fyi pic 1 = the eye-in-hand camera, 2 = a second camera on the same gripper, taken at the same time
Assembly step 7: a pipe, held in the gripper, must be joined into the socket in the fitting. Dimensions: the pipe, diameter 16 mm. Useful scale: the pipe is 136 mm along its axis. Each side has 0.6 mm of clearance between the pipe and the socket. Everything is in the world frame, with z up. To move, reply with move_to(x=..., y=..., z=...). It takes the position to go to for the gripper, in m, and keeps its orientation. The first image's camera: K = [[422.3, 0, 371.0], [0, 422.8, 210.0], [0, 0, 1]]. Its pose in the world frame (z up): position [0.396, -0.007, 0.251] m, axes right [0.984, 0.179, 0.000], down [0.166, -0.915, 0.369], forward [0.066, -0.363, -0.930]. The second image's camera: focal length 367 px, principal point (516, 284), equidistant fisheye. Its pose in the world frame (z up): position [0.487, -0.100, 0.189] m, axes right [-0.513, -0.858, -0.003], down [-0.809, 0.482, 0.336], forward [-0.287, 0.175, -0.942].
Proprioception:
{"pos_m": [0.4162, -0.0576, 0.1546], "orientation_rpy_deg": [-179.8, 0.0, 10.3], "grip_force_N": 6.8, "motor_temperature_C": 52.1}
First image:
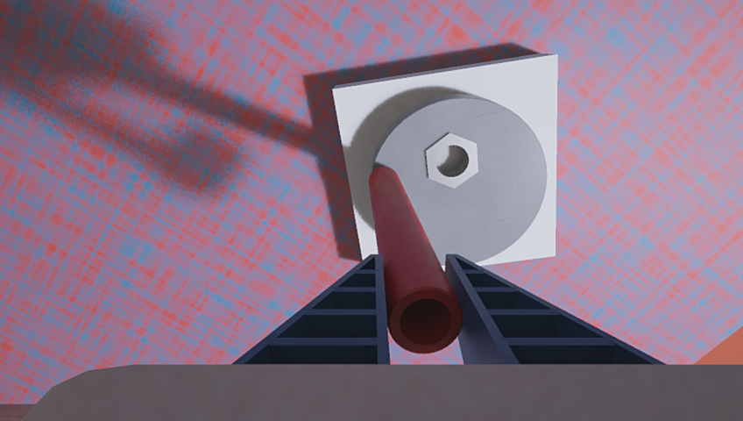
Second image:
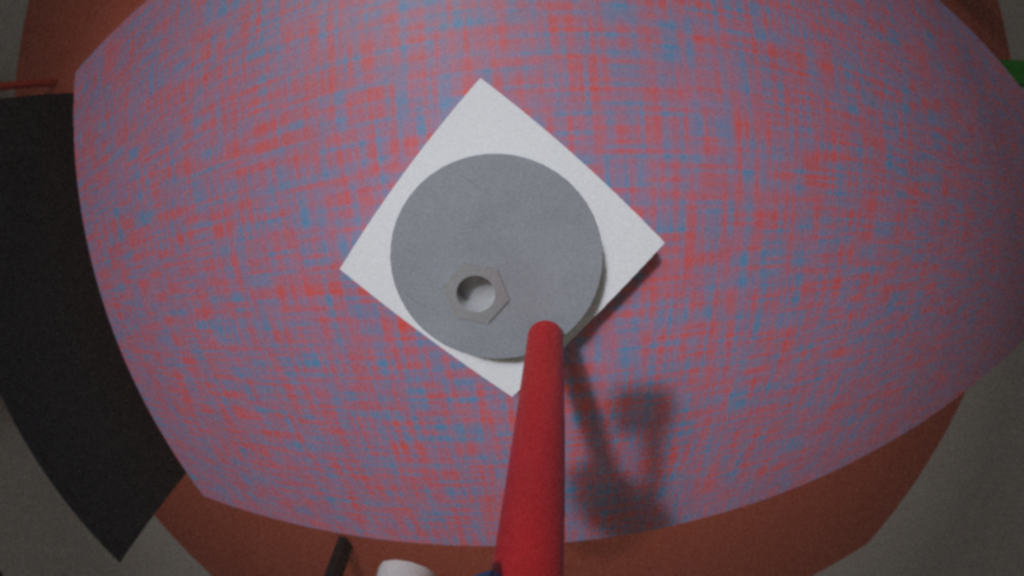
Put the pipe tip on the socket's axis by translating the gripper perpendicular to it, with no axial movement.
move_to(x=0.4488, y=-0.0411, z=0.1546)
